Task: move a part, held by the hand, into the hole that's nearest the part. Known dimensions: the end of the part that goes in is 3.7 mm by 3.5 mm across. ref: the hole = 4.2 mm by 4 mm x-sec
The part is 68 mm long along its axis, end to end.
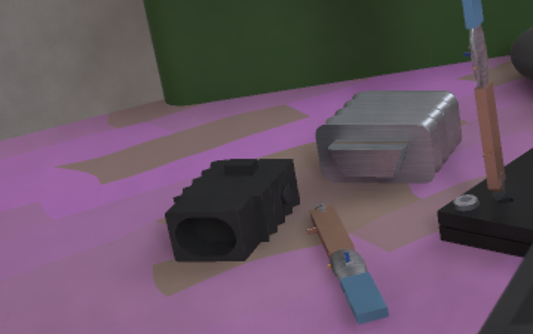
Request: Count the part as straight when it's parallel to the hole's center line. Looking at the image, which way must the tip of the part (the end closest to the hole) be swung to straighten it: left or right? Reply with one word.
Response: left

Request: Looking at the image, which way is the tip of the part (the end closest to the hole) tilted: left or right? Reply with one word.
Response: right

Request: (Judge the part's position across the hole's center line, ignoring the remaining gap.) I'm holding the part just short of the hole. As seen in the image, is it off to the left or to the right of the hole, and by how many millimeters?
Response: To the left, 1.7 mm

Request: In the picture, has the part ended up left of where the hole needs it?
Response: Yes

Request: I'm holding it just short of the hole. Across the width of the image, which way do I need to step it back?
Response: To the right.
